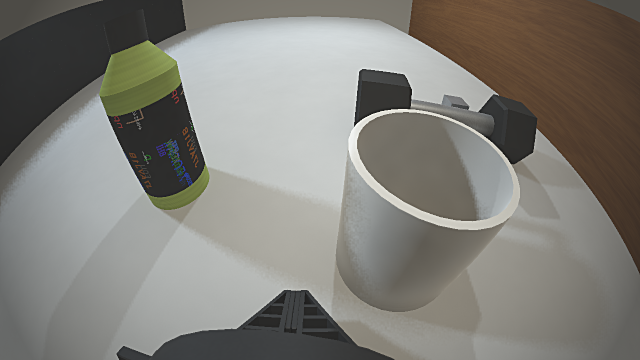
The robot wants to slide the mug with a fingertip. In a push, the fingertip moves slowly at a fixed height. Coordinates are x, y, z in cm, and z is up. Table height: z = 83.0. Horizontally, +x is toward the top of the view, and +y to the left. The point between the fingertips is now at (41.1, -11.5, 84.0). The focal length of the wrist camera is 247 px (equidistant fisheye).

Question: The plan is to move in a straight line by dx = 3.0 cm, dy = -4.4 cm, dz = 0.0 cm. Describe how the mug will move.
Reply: It slides along with almost no turn.

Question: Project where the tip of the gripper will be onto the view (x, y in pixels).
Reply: (374, 254)

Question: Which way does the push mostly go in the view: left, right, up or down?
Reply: right

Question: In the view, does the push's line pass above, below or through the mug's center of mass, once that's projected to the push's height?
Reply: Through it

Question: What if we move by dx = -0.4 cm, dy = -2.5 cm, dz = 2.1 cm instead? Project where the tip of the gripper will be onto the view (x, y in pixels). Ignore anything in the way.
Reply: (348, 298)

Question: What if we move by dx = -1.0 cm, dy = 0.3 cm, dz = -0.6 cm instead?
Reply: (291, 323)
